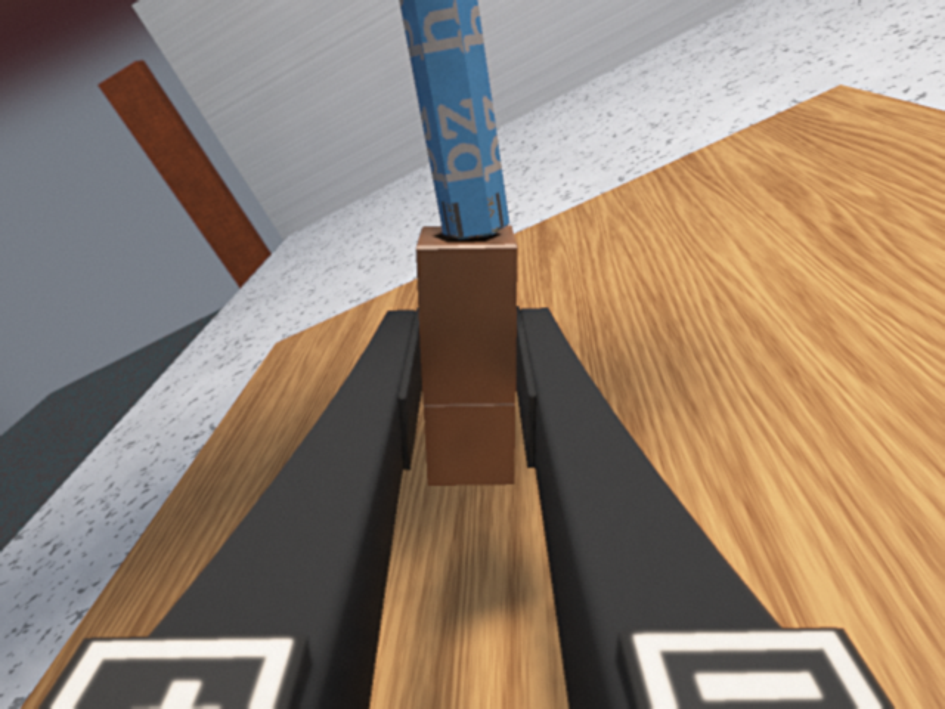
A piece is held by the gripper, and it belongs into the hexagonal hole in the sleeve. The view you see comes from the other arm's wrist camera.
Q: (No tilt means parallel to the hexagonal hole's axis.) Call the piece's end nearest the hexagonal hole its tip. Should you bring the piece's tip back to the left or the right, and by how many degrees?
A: The left, 9°
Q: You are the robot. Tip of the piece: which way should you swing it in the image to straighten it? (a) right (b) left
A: b
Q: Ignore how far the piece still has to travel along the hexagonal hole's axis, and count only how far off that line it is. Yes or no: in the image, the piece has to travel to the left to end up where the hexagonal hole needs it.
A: Yes
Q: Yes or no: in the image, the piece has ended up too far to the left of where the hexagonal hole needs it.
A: No
